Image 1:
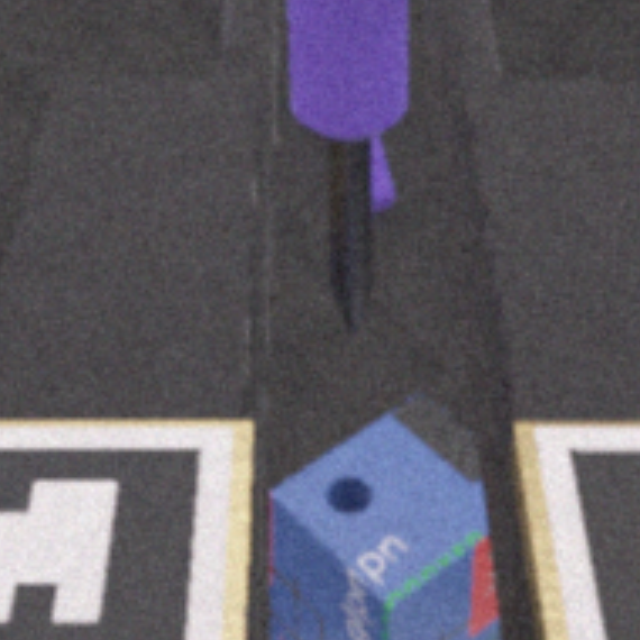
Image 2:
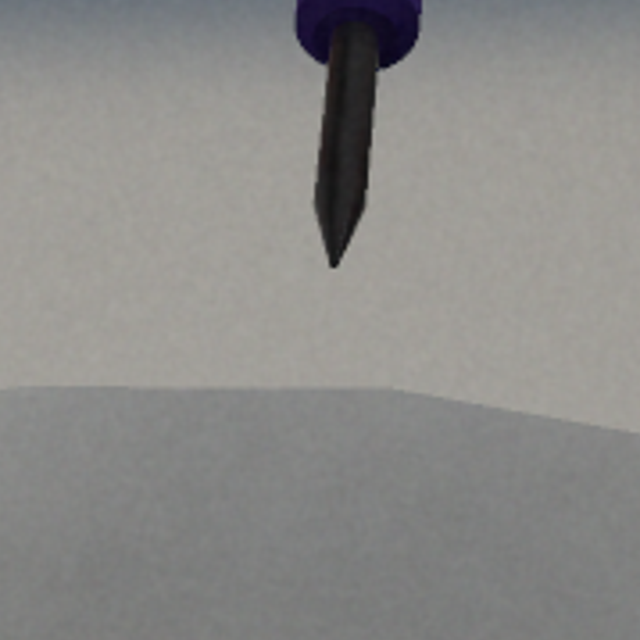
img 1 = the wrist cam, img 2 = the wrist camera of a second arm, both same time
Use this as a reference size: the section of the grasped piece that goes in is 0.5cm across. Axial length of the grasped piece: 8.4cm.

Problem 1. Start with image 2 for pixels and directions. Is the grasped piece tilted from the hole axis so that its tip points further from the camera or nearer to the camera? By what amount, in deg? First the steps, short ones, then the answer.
Tip at [333, 265]
30 mm back along its center line: [355, 37]
If it were straight, that would be at [362, 35]
The difference has a component of 2.6 px further from the camera
At about 7.7 px/mm, that's 2.6 / 7.7 = 0.3 mm
Its tail end leans asin(0.3 / 30) = 1° that way, so its tip points nearer to the camera
Answer: 1° nearer
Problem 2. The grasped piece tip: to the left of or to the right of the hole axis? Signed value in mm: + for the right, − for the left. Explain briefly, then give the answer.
Tip at [333, 265], hole at [309, 498]
Gap along the axis ≈ 25.8 mm
Pushed straight in, it lands at [304, 493]
Its miss has a component of 5.3 px to the left
Scale that way ≈ 11.57 px/mm
Offset = 5.3 / 11.57 = 0.5 mm
Answer: -0.5
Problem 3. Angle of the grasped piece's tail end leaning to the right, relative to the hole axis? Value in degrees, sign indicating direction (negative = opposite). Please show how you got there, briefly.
Tip at [333, 265]
30 mm back along its center line: [355, 37]
If it were straight, that would be at [362, 35]
The difference has a component of 6.6 px to the left
At about 10.07 px/mm, that's 6.6 / 10.07 = 0.7 mm
Its tail end leans asin(0.7 / 30) = 1° that way, so its tip points to the right
Answer: -1
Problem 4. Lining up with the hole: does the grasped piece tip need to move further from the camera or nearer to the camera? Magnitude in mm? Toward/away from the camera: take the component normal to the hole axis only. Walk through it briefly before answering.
Image 2: tip at [333, 265], hole at [309, 498]
Image 1: tip at [352, 331], hole at [348, 495]
Let g be the gap along the axis, d the offset away from image 2's camera, and s the offset to the right in image 2
s ≈ -0.5 mm
In image 2 it looks 21.5 mm out along the axis: 0.82 g - 0.57 d = 21.5
In image 1 it looks 17.2 mm out along the axis: 0.69 g + 0.52 d + 0.51 s = 17.2
Solving: g = 25.8 mm, d = -0.6 mm
Answer: 0.6 mm further
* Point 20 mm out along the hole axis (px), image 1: [351, 366]
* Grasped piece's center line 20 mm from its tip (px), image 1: [350, 189]
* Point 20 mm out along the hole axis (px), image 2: [332, 319]
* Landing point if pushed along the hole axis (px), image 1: [349, 500]
